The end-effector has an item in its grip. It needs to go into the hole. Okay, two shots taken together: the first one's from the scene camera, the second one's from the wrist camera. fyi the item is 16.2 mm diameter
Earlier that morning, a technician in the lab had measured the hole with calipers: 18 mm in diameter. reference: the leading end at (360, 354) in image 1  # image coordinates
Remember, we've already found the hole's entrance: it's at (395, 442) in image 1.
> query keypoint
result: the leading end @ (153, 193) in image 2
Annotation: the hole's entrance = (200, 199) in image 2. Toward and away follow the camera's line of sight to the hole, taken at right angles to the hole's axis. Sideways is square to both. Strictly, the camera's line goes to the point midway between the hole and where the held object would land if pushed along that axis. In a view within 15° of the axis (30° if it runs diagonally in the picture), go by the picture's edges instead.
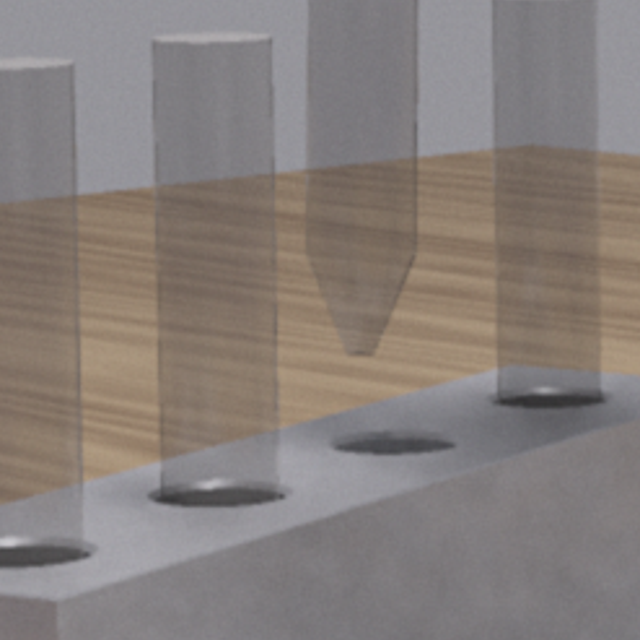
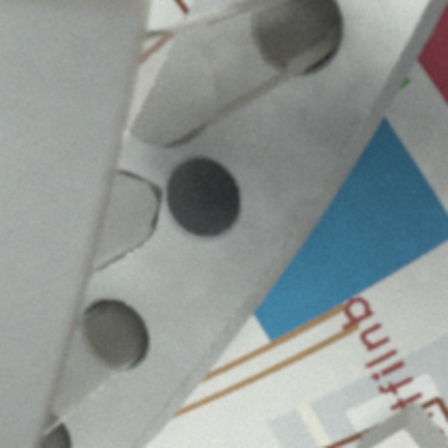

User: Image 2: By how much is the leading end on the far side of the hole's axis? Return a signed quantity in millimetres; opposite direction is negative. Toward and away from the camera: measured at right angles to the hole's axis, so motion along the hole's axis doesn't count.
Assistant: +1.3
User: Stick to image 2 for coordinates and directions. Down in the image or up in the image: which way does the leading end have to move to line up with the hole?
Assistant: Down
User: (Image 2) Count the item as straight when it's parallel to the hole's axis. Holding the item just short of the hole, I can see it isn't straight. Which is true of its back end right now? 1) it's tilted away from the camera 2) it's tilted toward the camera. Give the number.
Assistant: 2
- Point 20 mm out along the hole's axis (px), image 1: (393, 305)
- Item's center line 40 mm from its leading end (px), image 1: (362, 79)
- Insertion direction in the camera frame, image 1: [0.01, 1.00, 0.08]
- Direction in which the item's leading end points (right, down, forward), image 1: [-0.01, 1.00, 0.01]
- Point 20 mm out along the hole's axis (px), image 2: (159, 229)
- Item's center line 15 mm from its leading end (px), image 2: (119, 211)
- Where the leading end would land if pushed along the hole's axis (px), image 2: (179, 176)
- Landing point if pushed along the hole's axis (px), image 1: (361, 437)
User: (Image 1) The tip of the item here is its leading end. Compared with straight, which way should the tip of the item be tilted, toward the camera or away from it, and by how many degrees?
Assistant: Away from the camera, 4°
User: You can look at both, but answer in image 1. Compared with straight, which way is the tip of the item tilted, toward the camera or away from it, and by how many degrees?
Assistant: Toward the camera, 4°
